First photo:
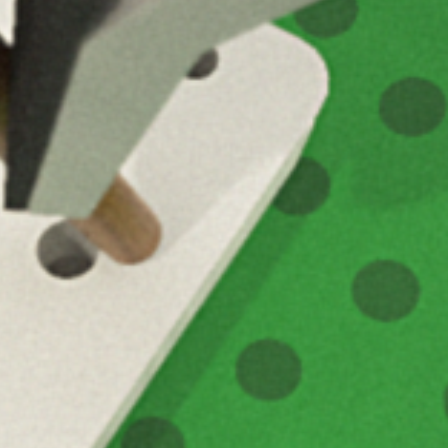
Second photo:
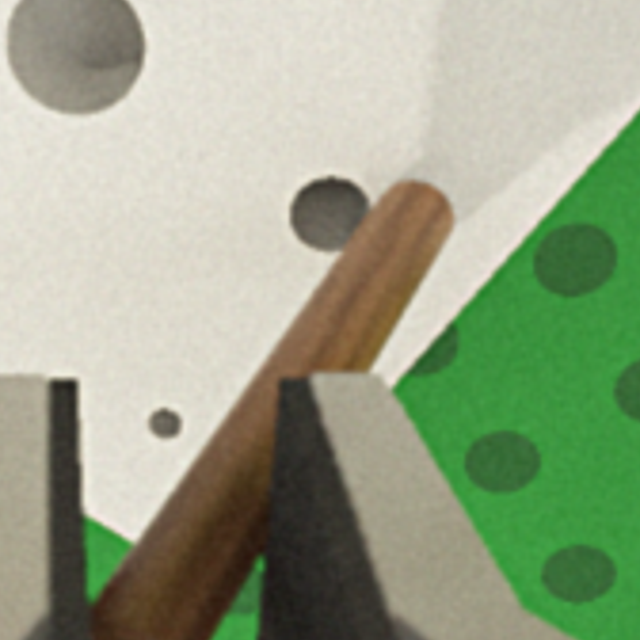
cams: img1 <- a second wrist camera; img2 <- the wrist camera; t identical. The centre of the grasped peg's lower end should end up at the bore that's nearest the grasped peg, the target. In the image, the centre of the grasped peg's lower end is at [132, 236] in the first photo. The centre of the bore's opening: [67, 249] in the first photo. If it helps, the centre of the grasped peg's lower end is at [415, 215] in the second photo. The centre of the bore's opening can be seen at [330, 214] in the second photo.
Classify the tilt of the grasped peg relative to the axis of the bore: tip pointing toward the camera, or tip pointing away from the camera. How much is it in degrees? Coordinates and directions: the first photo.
Away, 2 degrees
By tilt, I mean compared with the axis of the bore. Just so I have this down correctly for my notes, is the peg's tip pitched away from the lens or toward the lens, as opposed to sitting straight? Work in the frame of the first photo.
Away
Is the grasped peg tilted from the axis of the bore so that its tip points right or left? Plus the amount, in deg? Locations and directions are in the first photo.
Right, 16 degrees
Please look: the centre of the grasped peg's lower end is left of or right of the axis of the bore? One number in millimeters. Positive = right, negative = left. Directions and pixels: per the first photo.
8
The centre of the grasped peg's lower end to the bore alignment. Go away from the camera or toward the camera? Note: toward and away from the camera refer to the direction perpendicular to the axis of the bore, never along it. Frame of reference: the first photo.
Toward
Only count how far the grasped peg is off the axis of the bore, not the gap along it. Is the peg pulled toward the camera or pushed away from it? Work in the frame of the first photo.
pushed
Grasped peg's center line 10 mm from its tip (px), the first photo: [111, 214]
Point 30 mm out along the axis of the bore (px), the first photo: [58, 160]
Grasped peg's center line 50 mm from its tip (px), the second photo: [237, 490]
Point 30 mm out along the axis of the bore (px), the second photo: [321, 353]
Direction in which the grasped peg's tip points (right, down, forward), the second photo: [0.44, -0.52, 0.73]
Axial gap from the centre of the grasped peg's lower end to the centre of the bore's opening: 2 mm
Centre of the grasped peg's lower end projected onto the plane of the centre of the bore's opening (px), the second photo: [415, 208]
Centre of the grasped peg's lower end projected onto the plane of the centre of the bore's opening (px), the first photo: [132, 240]
